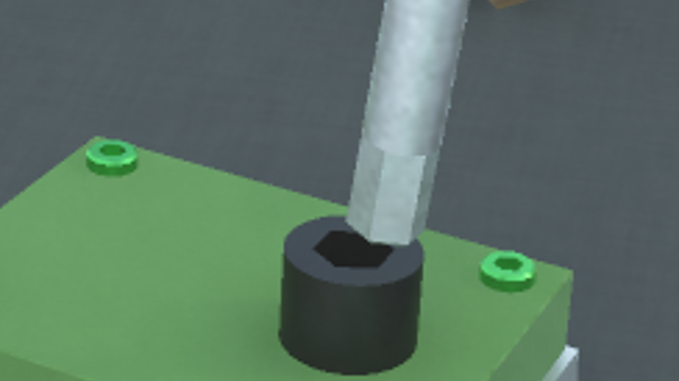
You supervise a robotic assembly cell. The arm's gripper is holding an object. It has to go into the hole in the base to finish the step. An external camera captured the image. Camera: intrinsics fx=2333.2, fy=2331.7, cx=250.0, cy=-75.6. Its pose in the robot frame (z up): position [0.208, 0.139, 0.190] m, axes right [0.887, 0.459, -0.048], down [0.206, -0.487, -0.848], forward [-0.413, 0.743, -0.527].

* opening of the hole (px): [353, 249]
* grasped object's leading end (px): [384, 230]
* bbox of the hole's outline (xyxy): [314, 231, 392, 267]
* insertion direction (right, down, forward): [-0.04, 0.93, 0.37]
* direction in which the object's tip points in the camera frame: [-0.14, 0.92, 0.36]
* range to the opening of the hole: 23.5 cm
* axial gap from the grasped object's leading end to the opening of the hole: 6.1 mm
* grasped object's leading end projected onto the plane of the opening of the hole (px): [380, 285]

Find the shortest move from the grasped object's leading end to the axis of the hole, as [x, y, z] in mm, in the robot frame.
[-5.2, 4.9, -1.0]

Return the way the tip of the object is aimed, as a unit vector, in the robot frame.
[-0.08, -0.25, -0.97]

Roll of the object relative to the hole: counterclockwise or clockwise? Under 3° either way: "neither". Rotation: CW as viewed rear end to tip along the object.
neither

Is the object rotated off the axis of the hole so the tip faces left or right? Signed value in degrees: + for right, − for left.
-6

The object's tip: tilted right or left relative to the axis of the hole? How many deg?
left, 6°

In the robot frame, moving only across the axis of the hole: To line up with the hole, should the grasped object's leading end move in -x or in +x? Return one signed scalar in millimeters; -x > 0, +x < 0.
5.2

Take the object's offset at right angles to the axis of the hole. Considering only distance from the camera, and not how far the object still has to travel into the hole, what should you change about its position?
Move it farther from the camera
